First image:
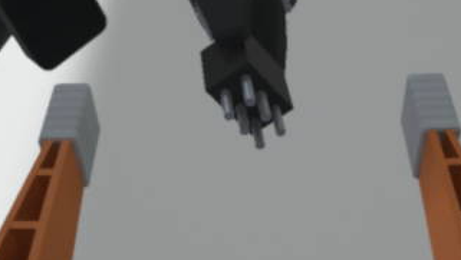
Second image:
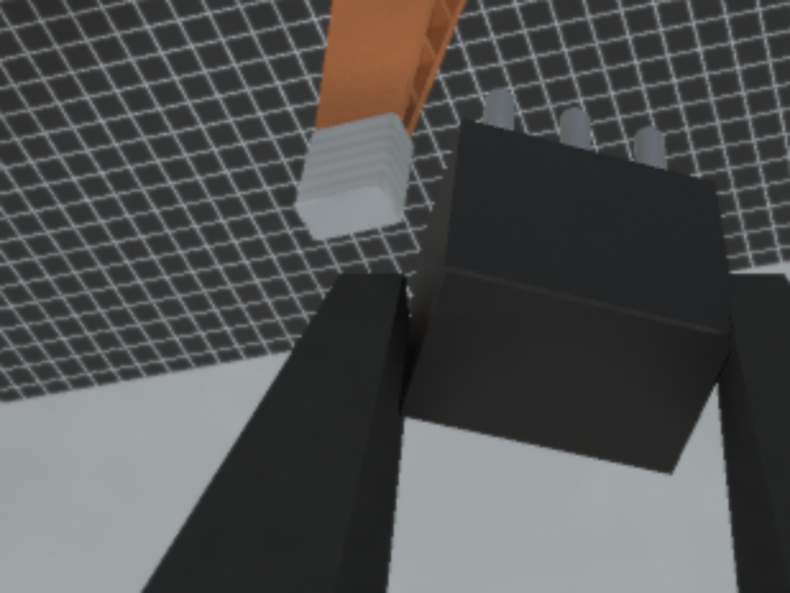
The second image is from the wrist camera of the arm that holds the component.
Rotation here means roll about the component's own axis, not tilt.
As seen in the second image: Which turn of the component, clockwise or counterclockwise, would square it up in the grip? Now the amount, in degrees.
17° counterclockwise

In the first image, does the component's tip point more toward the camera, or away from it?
toward

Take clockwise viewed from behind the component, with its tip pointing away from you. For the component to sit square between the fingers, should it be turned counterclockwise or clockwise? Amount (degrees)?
17° counterclockwise

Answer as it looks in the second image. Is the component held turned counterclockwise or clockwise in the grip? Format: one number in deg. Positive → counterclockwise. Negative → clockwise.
-17

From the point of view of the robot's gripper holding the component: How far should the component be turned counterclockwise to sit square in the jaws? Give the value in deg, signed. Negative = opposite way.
17
